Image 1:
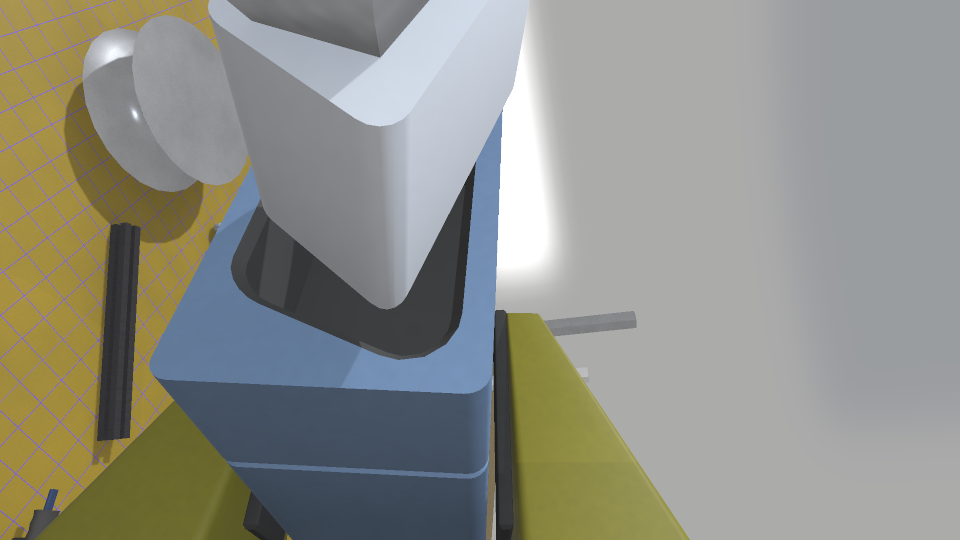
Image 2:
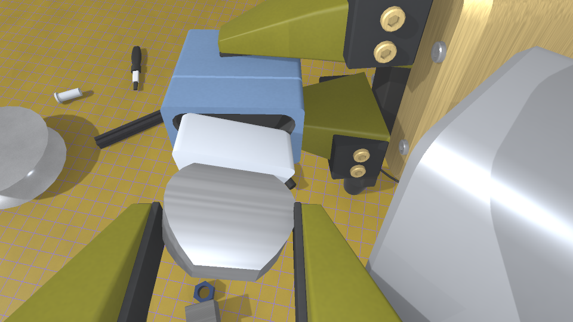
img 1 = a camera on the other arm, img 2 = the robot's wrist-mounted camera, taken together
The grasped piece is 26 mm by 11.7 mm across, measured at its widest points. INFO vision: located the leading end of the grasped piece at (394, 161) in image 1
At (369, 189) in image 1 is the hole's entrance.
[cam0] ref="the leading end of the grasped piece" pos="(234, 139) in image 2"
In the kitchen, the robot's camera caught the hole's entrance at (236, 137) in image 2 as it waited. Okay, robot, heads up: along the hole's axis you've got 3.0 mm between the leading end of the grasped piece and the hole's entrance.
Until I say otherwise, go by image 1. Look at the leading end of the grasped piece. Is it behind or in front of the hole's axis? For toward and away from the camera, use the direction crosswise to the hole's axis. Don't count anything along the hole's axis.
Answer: in front
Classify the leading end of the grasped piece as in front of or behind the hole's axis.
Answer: in front
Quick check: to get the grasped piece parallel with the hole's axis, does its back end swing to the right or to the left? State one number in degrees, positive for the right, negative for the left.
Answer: -5
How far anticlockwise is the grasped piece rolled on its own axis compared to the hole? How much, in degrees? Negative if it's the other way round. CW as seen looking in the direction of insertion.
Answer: -15
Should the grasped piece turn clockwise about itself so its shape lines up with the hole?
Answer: no
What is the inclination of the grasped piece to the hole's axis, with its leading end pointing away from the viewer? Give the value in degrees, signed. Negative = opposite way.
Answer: 5
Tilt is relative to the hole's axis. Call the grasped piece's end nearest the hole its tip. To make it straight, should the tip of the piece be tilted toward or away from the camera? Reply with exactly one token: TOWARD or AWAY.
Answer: TOWARD
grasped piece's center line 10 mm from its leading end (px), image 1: (392, 32)
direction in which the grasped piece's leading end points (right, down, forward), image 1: [-0.11, 0.62, 0.78]
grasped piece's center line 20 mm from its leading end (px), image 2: (230, 200)
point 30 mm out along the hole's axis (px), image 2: (223, 242)
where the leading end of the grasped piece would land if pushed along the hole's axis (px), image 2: (235, 131)
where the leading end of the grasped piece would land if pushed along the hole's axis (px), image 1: (398, 191)
